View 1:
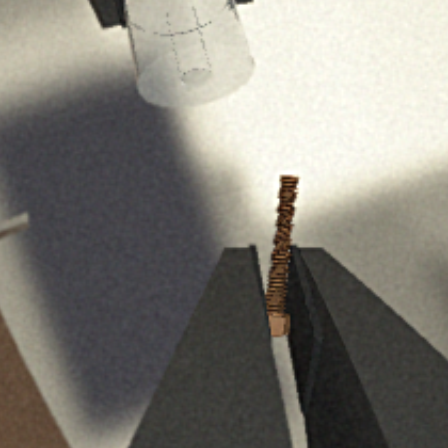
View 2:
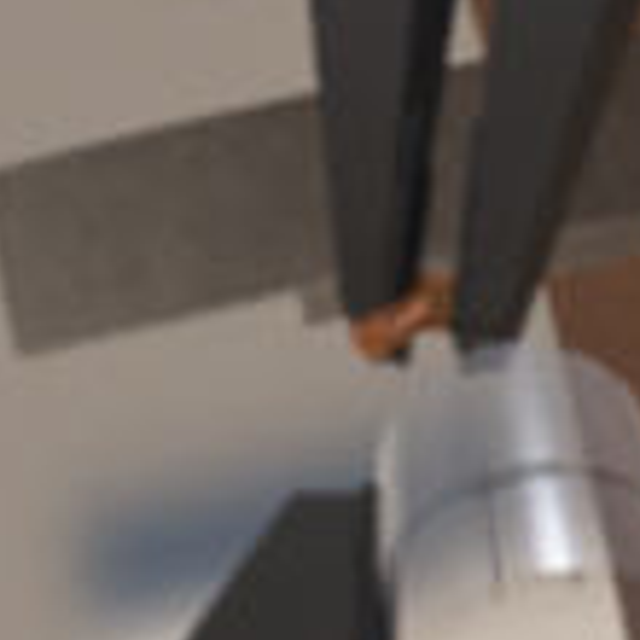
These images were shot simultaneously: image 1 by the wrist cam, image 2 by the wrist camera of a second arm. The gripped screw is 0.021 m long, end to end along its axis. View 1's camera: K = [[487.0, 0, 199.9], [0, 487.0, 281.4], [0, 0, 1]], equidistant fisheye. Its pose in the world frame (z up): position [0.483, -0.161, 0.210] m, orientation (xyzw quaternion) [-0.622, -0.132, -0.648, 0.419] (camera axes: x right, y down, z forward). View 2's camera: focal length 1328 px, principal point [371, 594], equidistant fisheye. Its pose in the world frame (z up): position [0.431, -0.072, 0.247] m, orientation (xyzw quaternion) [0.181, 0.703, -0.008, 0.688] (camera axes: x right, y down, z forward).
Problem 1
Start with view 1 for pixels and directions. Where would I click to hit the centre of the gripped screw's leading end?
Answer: [289, 176]
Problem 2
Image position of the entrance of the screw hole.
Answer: [196, 78]
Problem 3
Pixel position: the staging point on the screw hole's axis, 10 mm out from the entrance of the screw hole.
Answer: [211, 139]
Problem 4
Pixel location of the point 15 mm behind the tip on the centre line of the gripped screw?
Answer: [276, 288]
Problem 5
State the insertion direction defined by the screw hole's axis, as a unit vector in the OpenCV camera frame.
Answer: [-0.20, -0.97, 0.12]
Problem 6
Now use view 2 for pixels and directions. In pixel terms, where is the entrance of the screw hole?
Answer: [517, 469]
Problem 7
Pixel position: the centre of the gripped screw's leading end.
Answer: [370, 339]
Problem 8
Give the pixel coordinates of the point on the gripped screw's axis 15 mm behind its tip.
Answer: [425, 310]
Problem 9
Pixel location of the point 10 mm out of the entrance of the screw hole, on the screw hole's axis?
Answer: [503, 394]
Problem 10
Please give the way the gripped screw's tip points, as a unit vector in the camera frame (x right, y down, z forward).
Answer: [-0.30, 0.34, -0.89]
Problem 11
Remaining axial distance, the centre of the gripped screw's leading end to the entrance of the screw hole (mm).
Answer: 17.4 mm
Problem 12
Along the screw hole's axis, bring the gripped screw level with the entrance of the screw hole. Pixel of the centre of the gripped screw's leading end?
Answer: [369, 458]
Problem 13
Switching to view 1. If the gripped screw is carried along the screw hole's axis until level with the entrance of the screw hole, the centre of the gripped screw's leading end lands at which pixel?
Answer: [258, 66]
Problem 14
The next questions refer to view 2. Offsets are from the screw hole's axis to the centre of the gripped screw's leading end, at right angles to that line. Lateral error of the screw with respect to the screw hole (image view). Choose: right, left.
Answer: Left
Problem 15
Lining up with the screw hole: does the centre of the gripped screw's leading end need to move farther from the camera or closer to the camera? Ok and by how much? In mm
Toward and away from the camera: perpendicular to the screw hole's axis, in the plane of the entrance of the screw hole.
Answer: 1.6 mm farther
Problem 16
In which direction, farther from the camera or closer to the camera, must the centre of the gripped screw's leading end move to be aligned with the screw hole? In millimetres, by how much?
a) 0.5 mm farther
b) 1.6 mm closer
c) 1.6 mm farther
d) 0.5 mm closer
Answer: c
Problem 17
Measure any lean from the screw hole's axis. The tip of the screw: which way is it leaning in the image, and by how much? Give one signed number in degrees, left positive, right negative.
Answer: 16°
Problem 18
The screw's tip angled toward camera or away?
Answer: toward
